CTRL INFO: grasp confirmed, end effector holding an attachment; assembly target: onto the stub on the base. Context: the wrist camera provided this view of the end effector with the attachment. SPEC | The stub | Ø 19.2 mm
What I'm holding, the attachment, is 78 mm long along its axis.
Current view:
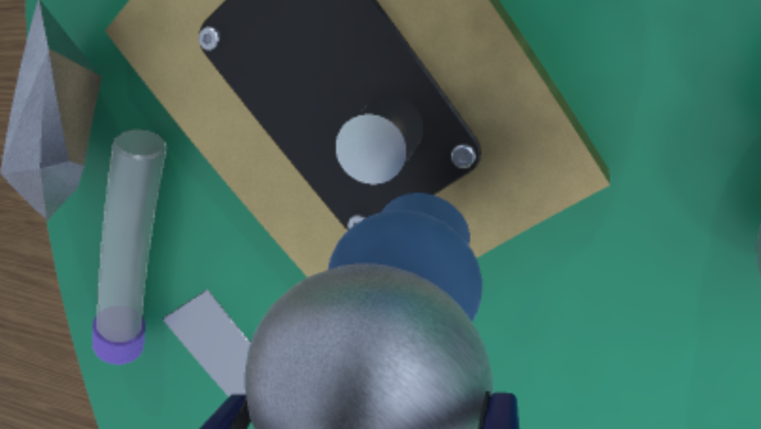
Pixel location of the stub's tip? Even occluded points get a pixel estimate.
(370, 149)
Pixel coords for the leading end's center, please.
(423, 234)
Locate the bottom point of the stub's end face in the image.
(375, 183)
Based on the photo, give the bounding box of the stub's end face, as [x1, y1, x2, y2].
[335, 114, 406, 183]
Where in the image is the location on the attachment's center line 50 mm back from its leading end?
(375, 365)
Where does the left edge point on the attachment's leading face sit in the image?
(377, 236)
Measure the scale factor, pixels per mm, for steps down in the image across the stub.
3.7
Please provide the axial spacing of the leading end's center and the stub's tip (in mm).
3 mm
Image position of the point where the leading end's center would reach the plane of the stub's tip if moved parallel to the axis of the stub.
(426, 228)
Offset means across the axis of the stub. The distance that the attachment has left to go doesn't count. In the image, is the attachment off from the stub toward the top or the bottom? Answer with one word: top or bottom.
bottom
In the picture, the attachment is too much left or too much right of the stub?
Too much right
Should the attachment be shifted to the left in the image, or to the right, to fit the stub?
It should be shifted to the left.
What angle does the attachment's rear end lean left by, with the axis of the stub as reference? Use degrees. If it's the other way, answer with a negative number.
0
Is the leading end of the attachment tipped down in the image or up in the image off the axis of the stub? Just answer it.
up
